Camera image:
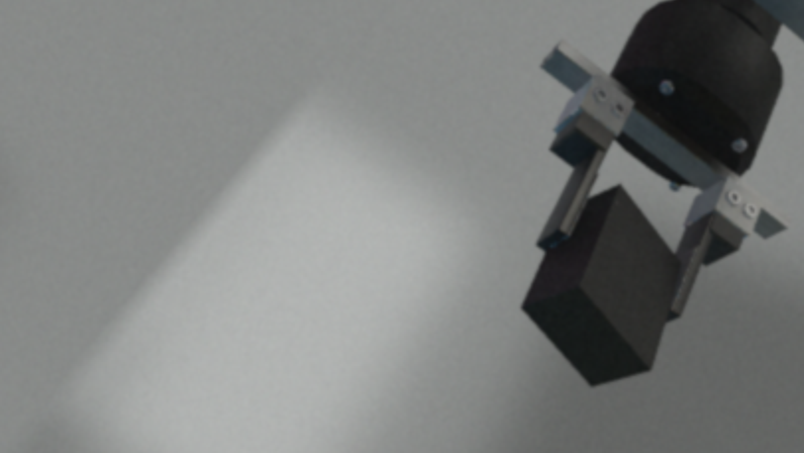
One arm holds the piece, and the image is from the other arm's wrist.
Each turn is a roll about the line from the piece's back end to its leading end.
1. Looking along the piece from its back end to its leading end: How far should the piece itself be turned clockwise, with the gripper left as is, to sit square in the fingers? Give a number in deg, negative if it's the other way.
16
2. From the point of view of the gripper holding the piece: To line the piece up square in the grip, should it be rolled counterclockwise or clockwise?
Clockwise
